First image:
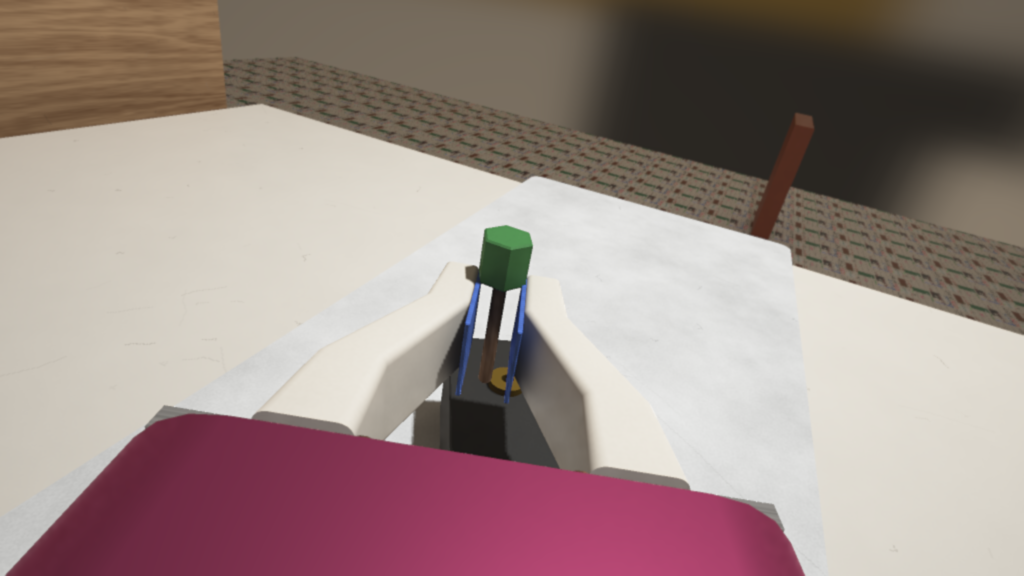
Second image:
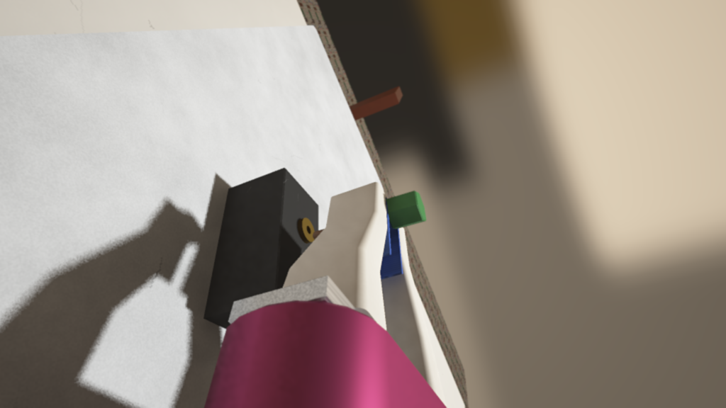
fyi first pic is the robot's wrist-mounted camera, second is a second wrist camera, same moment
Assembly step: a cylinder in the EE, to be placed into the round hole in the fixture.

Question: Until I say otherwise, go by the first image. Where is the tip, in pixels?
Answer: [484, 381]

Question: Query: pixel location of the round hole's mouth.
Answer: [507, 378]

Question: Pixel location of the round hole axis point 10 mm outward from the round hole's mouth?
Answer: [512, 354]

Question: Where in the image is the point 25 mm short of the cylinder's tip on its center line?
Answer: [495, 315]

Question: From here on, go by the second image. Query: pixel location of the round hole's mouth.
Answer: [308, 229]

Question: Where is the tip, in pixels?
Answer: [313, 236]

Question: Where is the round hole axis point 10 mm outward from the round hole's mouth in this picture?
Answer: [326, 224]

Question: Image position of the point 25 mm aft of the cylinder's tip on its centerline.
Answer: [364, 221]

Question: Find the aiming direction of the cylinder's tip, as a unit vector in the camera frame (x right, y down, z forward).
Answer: [-0.91, 0.28, 0.30]

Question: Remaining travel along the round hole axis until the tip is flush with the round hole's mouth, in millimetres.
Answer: 8 mm

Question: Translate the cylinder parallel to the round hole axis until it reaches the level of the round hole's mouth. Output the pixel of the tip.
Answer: [297, 241]

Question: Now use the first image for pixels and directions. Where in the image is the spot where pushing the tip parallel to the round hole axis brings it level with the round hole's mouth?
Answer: [480, 402]

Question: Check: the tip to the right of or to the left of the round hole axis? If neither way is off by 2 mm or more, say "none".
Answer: left

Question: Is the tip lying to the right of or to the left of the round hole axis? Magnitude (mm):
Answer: 7 mm left

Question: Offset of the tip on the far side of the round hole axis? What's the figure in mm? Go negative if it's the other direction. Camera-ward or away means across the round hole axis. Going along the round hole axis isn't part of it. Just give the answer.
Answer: -14

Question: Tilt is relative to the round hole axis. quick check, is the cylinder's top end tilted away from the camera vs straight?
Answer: no

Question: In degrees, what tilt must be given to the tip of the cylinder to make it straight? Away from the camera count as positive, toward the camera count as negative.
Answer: -2°

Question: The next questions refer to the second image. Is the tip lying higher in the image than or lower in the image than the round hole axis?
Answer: lower

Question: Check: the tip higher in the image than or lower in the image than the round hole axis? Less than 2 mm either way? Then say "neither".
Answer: lower
